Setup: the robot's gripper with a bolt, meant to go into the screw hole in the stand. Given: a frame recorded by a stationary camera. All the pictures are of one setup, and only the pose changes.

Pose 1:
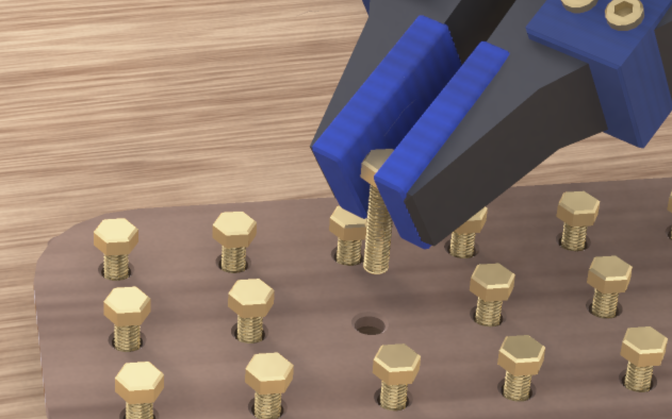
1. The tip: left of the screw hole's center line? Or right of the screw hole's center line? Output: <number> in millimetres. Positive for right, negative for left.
0
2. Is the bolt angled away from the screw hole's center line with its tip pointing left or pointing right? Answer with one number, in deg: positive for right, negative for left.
0
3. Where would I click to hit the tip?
[375, 267]

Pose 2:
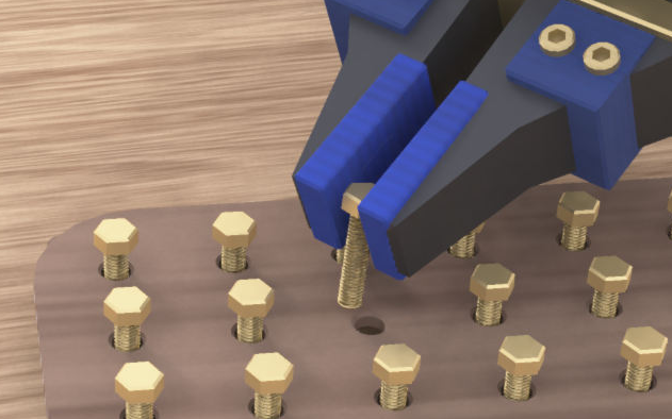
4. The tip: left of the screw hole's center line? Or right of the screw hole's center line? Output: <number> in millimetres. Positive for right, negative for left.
-4
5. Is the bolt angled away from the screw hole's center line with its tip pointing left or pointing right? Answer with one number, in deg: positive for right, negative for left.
-4
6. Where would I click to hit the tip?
[349, 302]

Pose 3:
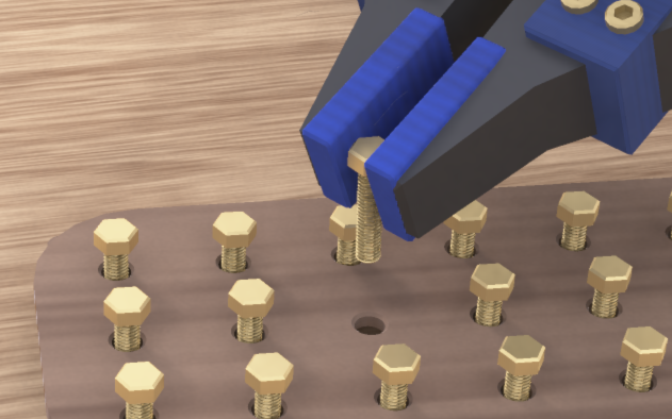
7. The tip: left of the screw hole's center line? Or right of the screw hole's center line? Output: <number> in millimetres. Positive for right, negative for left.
-1
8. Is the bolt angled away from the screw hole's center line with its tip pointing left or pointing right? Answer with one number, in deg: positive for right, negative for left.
2
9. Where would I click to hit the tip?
[367, 256]

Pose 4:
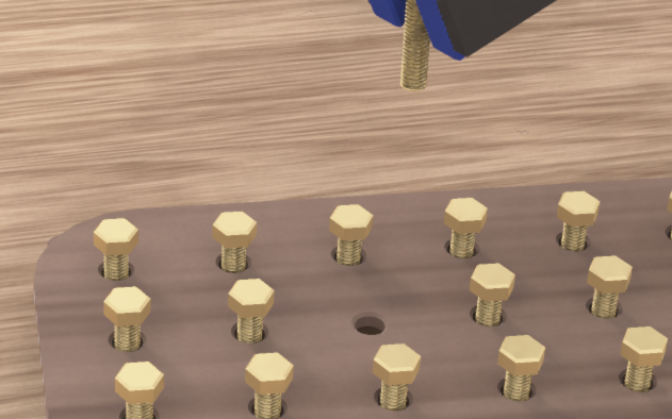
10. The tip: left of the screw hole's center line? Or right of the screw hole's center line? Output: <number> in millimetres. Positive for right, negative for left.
3
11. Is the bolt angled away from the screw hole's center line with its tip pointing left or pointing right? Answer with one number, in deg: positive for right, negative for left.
1
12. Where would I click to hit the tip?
[413, 85]

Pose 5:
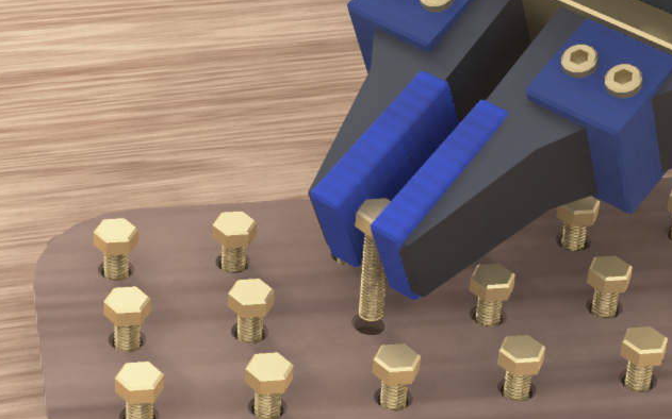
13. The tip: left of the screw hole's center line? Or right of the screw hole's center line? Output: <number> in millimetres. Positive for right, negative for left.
0
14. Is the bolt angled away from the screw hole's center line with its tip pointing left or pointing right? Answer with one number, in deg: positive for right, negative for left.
0
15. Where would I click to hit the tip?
[370, 314]

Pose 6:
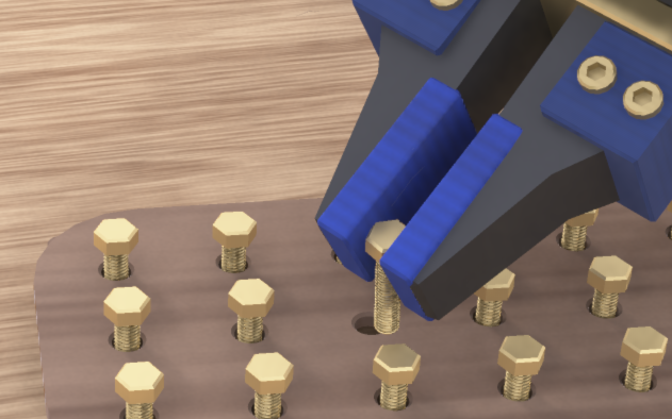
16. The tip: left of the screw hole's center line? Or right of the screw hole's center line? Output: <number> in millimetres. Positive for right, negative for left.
3
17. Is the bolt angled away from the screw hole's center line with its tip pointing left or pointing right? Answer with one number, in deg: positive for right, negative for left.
2
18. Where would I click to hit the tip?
[386, 325]

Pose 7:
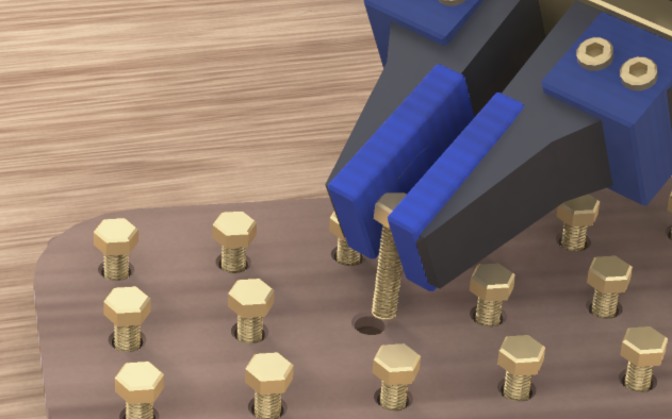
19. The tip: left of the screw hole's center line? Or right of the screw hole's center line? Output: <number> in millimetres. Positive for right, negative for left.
2
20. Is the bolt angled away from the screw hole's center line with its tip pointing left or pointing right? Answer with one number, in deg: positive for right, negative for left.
-2
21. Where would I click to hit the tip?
[383, 313]

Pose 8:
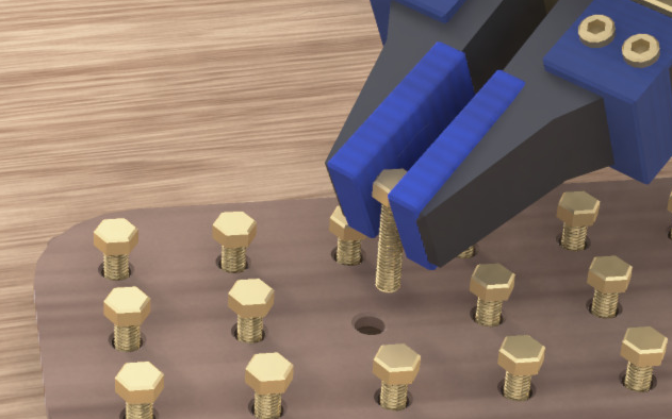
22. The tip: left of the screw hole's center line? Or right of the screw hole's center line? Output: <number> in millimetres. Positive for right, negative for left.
2
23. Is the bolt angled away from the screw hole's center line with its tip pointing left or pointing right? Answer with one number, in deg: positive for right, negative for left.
0
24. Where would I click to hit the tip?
[387, 285]
